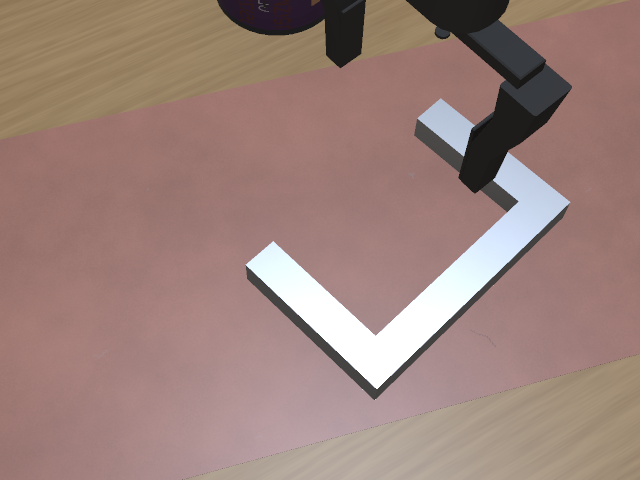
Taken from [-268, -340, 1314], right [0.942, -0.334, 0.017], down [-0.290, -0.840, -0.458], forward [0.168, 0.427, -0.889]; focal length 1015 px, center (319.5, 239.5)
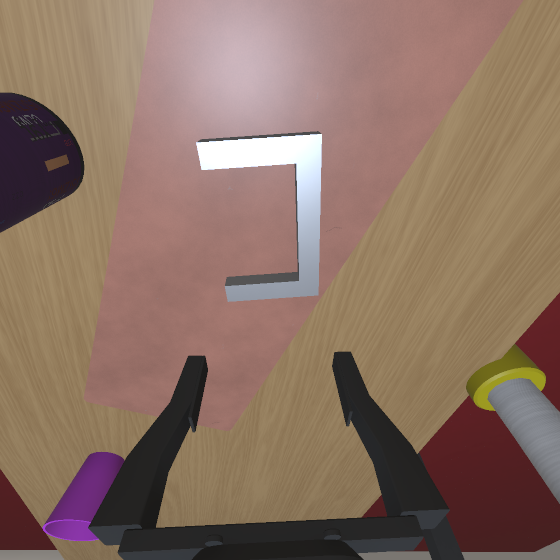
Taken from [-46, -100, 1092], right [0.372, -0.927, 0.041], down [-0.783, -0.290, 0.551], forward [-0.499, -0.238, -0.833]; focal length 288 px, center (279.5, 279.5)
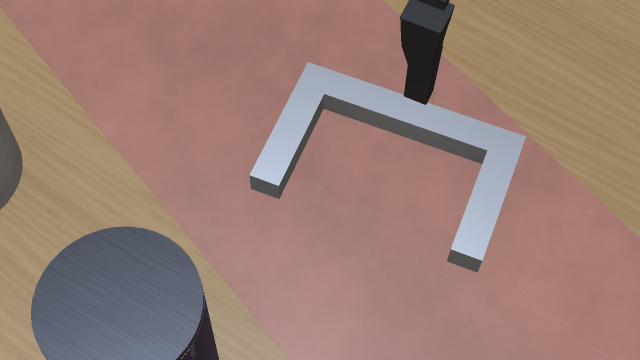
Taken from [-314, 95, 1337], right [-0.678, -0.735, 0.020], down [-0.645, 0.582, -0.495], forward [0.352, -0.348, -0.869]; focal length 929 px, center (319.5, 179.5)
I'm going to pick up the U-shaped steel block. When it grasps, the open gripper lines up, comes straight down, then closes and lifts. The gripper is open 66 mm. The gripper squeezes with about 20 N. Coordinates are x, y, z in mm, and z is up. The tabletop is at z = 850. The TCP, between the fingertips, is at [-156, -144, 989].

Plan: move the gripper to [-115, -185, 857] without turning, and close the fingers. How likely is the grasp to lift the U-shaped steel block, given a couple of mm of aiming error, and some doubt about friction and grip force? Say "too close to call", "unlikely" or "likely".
likely

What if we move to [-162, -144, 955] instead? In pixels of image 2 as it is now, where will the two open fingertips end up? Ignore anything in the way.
[214, 325] and [318, 322]

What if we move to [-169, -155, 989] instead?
[221, 382] and [340, 379]

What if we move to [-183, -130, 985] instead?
[173, 382] and [289, 379]

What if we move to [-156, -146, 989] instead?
[210, 363] and [336, 359]

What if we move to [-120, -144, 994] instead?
[225, 318] and [372, 315]

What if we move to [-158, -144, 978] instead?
[209, 349] and [327, 346]

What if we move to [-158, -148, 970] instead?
[218, 340] and [330, 337]

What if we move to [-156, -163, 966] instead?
[244, 338] and [352, 336]
